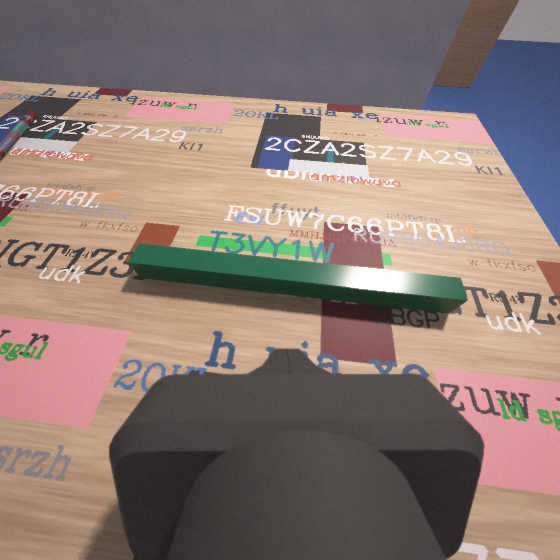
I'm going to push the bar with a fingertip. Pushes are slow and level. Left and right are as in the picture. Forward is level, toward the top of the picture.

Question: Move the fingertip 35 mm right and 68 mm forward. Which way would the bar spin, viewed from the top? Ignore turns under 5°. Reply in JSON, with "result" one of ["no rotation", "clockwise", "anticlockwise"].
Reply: {"result": "anticlockwise"}

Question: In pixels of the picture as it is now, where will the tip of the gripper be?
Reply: [334, 259]

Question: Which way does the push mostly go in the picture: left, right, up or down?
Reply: up

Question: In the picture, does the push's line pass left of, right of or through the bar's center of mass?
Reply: Right of it

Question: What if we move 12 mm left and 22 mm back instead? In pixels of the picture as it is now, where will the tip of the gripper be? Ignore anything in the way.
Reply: [263, 396]

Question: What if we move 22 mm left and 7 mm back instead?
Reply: [247, 366]
